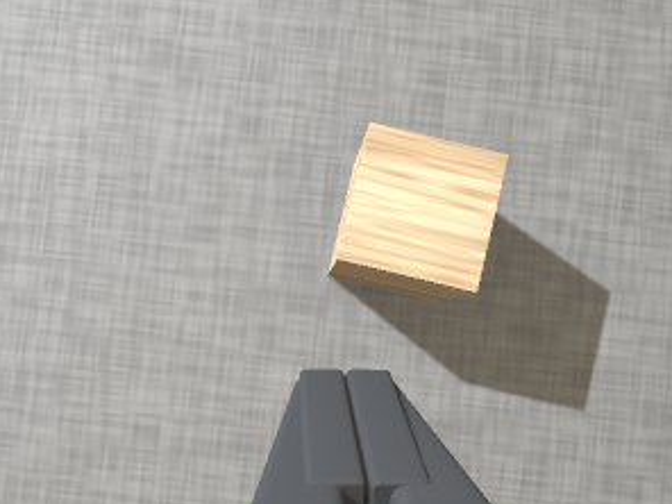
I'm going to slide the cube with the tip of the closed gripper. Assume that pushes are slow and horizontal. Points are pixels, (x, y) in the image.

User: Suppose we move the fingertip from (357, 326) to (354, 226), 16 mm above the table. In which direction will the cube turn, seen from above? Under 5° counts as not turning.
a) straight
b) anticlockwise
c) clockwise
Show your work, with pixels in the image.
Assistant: In the image, it goes mostly up.
The center of mass is at (408, 221).
The push's line passes left of the center of mass.
Pushing up, left of the center of mass, turns it clockwise.
Answer: c
